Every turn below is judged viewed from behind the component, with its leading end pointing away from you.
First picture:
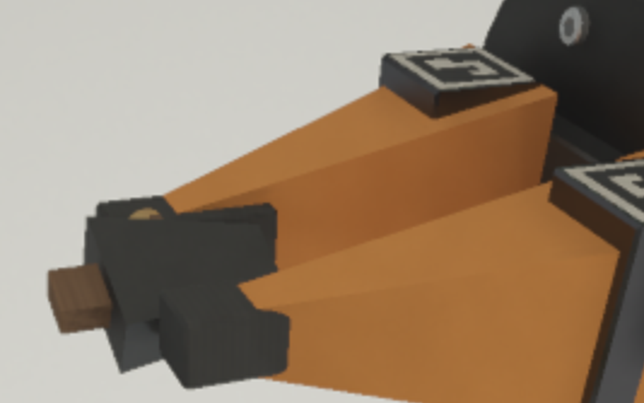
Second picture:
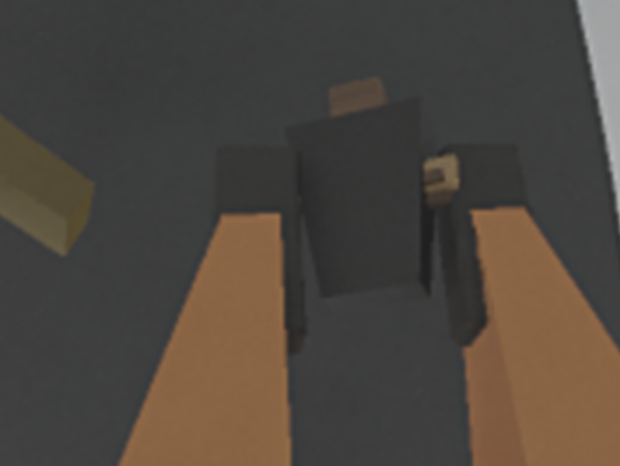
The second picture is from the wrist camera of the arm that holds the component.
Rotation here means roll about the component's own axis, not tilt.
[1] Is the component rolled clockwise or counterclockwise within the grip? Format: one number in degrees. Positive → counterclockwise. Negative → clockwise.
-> 23
